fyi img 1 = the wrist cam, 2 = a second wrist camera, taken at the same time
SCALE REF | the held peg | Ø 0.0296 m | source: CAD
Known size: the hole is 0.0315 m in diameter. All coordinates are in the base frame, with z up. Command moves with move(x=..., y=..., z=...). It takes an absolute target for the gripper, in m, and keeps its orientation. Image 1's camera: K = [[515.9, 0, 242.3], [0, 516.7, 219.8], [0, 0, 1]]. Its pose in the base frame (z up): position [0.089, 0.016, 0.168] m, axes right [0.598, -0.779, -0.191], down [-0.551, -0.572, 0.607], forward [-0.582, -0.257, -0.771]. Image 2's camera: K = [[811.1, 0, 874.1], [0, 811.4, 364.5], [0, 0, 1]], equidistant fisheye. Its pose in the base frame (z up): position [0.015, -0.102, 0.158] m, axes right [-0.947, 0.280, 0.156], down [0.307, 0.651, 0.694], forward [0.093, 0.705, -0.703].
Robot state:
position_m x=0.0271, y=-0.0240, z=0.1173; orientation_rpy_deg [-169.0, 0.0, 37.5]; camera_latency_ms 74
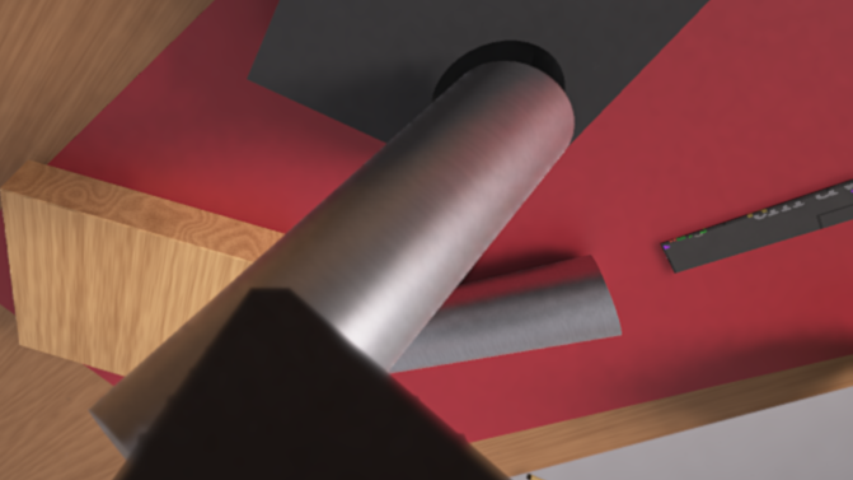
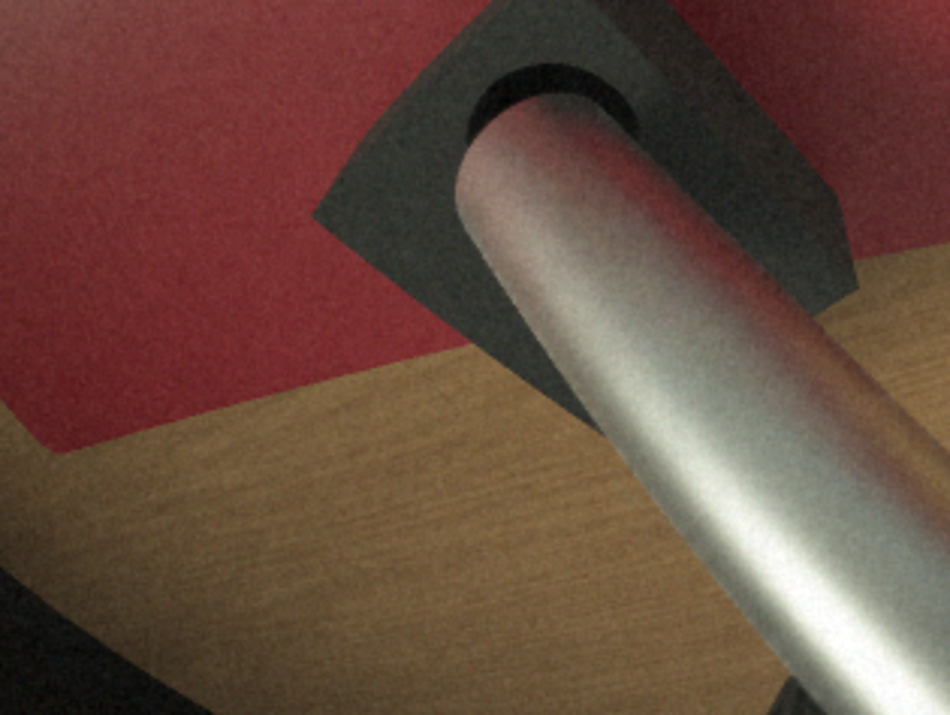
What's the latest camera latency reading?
74 ms
